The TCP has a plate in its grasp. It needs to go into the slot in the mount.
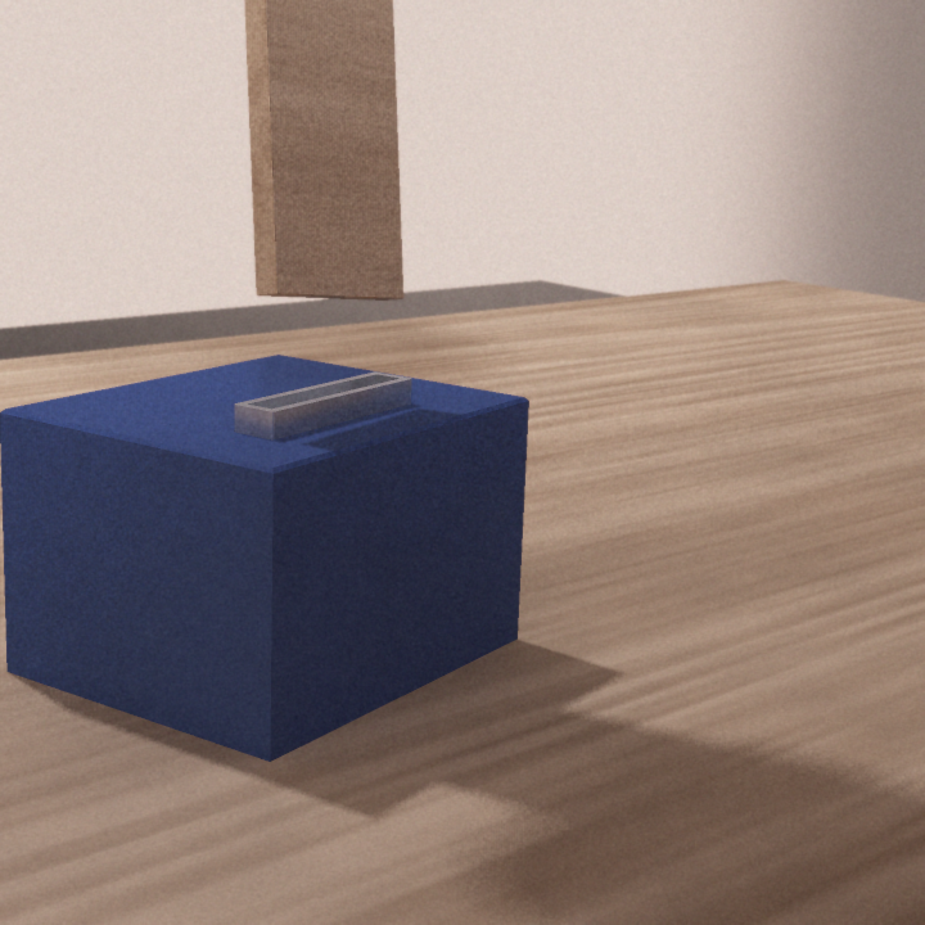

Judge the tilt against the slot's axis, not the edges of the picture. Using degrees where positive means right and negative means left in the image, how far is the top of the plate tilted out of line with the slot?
-3°

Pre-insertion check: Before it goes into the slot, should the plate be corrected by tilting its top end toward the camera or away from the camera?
Its top end should be tilted 12° toward the camera.

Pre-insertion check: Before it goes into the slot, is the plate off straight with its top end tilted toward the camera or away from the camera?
Its top end is tilted 12° away from the camera.

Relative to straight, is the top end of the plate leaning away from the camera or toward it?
It leans 12 degrees away from the camera.

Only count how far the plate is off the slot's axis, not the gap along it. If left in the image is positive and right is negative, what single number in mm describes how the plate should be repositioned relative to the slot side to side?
+0.7 mm
